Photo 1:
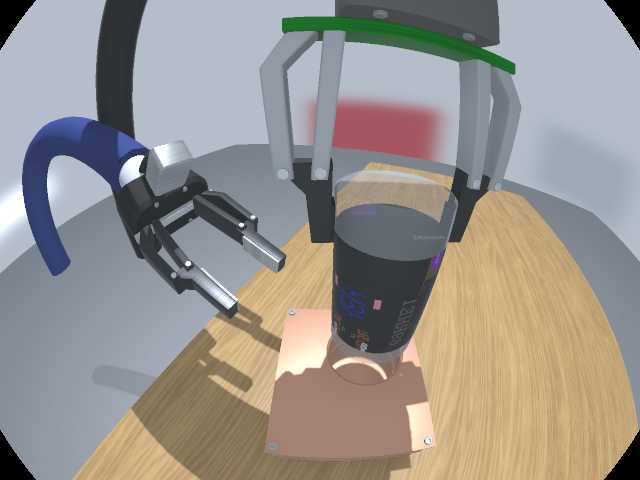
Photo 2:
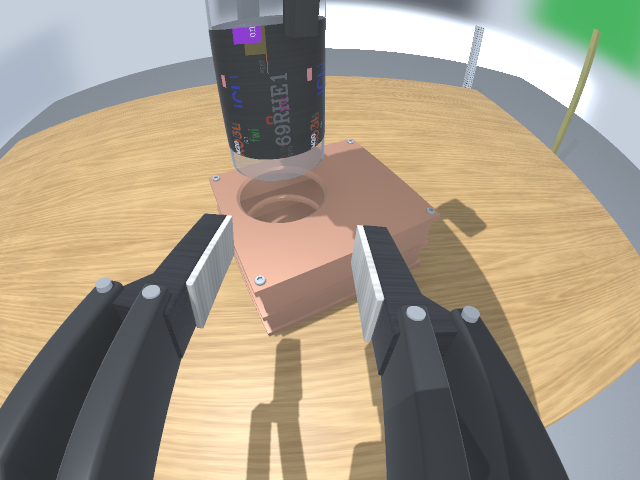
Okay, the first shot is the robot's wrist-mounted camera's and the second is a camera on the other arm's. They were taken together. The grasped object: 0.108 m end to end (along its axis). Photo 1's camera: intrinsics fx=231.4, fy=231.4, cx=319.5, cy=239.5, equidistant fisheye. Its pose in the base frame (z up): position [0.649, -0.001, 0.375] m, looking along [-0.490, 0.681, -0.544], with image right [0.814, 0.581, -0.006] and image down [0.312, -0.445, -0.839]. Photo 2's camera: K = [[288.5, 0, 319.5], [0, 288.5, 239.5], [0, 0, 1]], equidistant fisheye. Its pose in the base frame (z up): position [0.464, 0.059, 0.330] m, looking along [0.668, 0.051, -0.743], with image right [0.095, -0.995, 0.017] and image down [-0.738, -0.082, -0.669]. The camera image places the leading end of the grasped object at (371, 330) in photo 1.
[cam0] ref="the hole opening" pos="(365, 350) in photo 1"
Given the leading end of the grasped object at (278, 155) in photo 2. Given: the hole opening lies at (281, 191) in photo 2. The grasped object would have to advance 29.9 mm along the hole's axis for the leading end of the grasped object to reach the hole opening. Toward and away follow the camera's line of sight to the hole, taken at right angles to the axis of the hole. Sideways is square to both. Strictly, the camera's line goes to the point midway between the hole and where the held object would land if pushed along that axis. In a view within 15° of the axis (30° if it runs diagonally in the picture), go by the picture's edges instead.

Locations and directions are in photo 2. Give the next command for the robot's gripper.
It's lined up and straight, so push it straight in.
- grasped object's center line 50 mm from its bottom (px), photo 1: (382, 280)
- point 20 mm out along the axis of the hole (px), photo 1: (369, 337)
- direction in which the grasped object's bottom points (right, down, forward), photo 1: [0.01, 0.85, 0.52]
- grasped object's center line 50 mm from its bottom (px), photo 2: (271, 82)
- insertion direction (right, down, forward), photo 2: [-0.02, 0.67, 0.74]
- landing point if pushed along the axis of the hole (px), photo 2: (281, 191)
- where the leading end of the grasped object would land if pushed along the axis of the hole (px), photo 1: (365, 350)

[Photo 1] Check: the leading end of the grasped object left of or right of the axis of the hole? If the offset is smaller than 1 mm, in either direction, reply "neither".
neither
